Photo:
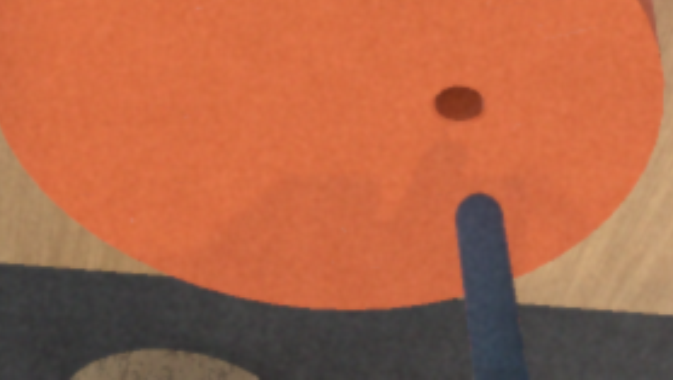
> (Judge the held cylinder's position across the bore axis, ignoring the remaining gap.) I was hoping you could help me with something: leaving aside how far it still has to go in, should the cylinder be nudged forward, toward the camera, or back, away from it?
forward

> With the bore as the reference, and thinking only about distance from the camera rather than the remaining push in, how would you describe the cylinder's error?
Further from the camera than the target

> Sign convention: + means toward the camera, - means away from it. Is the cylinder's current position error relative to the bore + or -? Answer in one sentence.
The error is -.

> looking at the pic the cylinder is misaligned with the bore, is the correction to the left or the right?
to the left

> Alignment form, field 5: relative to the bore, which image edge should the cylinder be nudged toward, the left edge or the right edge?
Left edge

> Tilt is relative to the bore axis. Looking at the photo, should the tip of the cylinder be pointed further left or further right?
It should be pointed further right.

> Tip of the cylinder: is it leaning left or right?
Left.
